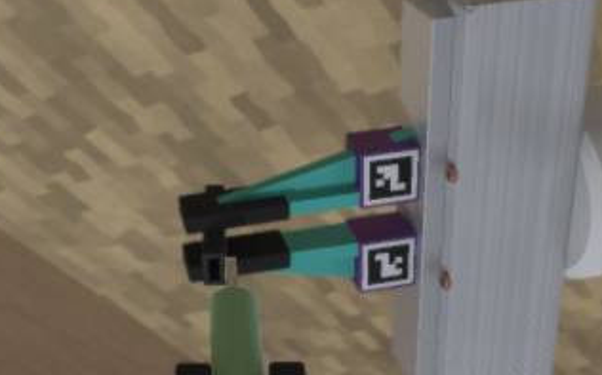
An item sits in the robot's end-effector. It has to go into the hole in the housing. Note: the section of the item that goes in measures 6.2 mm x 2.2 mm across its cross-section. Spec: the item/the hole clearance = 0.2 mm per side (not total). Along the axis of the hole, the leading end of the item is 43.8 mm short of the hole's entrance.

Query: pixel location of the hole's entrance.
(214, 269)
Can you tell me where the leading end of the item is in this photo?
(230, 269)
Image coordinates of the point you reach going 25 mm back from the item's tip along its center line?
(236, 355)
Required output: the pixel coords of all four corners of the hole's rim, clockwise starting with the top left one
(208, 259), (218, 258), (219, 280), (209, 280)
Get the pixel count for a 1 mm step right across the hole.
3.9
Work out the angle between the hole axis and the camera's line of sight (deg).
36 degrees
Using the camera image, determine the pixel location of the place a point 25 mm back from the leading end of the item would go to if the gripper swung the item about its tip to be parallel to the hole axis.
(231, 357)
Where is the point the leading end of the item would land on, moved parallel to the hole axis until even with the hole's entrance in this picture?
(229, 161)
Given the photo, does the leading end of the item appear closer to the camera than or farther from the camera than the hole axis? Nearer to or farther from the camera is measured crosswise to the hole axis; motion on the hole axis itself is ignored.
closer
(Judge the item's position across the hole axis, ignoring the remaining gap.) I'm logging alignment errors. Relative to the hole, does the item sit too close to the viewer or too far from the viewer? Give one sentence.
It sits too close to the viewer.
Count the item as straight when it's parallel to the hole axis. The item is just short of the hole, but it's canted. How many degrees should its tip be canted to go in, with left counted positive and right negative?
-2°
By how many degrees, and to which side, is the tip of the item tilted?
2° to the left
